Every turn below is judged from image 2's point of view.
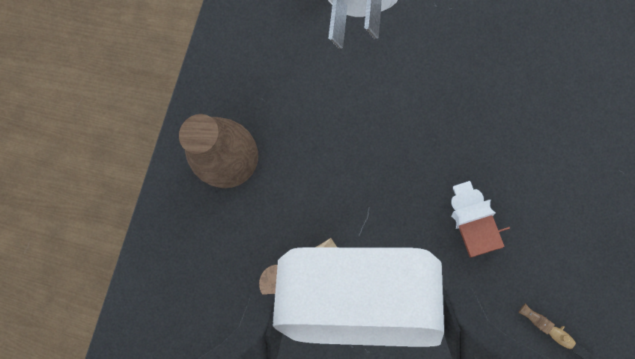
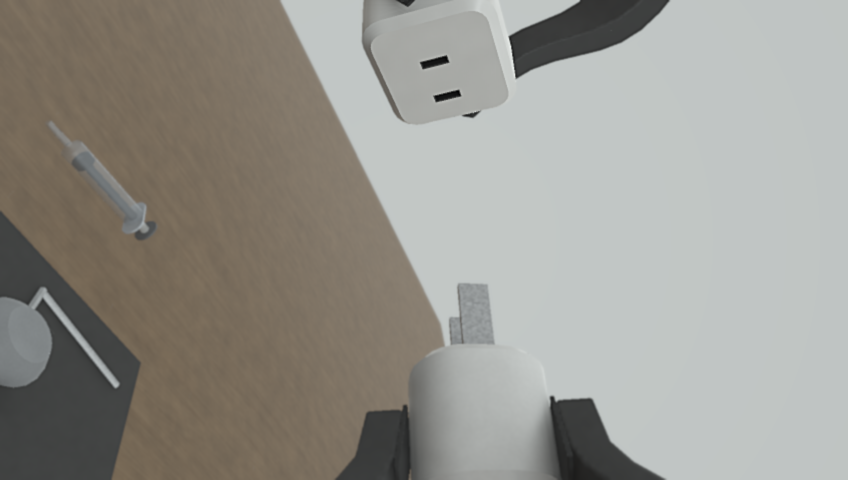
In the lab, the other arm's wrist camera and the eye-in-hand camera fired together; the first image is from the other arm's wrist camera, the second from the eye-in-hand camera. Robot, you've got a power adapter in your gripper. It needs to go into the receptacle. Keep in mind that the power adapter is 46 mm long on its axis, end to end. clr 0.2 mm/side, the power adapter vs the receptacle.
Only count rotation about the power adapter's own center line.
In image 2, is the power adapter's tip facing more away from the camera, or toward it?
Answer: away
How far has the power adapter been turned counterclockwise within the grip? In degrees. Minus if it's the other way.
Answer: -12
